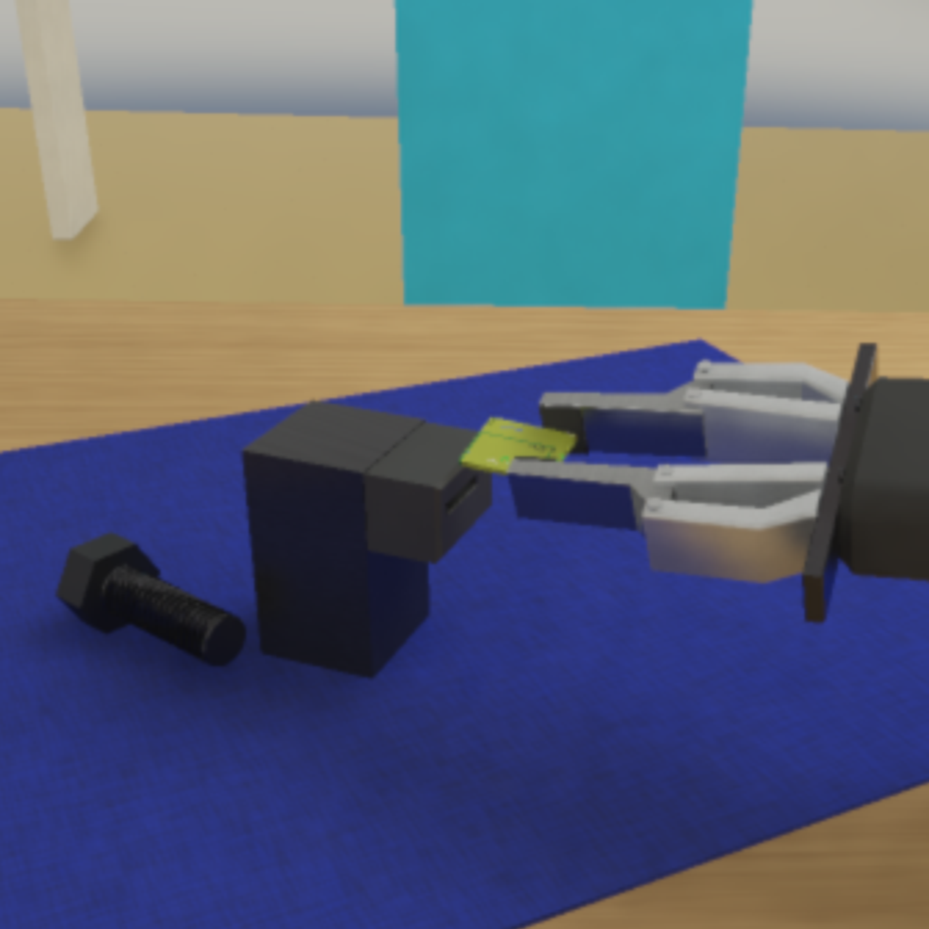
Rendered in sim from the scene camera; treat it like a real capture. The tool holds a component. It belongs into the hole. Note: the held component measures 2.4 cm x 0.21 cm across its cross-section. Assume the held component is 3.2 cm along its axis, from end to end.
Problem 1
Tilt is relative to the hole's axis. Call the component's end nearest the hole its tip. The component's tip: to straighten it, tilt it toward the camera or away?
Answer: Toward, by 5°.
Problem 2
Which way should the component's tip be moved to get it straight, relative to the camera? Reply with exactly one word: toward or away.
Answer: toward
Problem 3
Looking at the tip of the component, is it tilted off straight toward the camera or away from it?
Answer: Away
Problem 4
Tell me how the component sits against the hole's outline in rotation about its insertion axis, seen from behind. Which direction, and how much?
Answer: Counterclockwise, 16 degrees
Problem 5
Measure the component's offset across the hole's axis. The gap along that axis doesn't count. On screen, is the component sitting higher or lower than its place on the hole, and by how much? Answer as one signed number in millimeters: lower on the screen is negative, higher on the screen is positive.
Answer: +18.4 mm
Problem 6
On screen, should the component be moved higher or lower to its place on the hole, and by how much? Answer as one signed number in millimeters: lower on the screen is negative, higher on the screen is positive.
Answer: -18.4 mm
